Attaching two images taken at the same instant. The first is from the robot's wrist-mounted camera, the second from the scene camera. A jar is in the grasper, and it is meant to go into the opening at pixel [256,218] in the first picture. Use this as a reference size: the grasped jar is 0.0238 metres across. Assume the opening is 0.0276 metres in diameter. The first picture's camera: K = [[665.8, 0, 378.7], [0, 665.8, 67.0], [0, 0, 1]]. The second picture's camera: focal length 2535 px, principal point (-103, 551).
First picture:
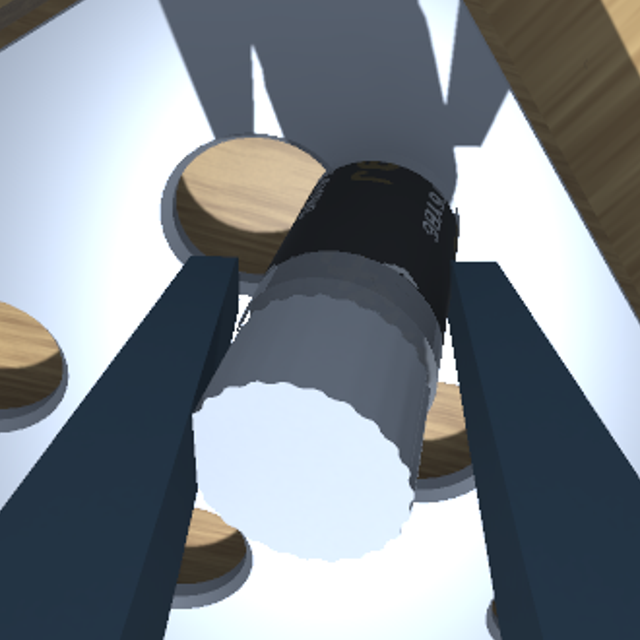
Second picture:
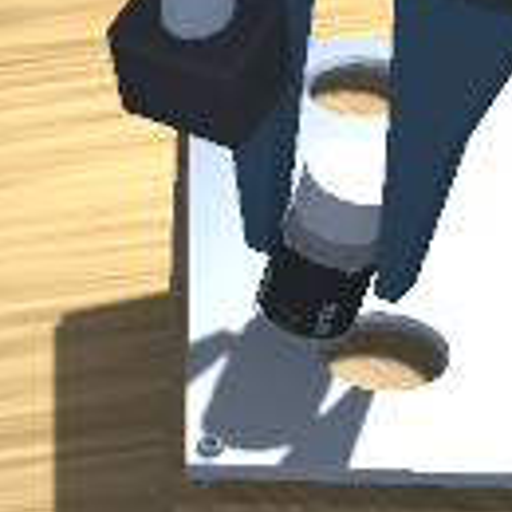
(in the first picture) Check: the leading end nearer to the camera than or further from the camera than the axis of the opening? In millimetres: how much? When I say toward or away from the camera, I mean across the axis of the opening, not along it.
nearer, 4.4 mm
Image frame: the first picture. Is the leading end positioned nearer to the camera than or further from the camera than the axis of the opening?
nearer
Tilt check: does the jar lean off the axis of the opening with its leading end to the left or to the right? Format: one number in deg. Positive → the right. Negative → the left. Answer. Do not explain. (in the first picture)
13
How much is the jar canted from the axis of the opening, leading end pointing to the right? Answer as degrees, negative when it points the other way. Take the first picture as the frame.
13
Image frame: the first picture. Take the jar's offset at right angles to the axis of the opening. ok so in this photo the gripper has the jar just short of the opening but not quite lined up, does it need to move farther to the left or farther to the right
farther to the left
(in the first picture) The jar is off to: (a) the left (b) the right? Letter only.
b
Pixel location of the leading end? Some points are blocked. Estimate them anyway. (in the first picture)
(385, 213)
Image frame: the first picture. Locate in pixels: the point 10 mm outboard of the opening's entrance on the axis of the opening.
(246, 256)
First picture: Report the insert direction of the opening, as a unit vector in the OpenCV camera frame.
[-0.03, -0.34, 0.94]
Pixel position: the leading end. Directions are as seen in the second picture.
(301, 318)
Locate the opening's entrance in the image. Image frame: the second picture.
(384, 351)
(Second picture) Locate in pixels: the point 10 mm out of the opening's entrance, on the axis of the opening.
(388, 316)
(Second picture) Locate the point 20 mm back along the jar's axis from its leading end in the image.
(324, 256)
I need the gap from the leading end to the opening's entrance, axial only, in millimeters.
2.4 mm
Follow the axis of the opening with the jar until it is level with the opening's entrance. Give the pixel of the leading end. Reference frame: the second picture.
(300, 326)
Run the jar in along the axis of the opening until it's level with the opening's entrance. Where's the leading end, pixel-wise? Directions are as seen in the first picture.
(385, 205)
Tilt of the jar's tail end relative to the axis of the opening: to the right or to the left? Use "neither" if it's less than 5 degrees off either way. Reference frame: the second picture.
right
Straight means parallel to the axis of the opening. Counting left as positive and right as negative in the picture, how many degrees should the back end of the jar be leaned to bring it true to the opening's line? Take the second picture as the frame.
12°
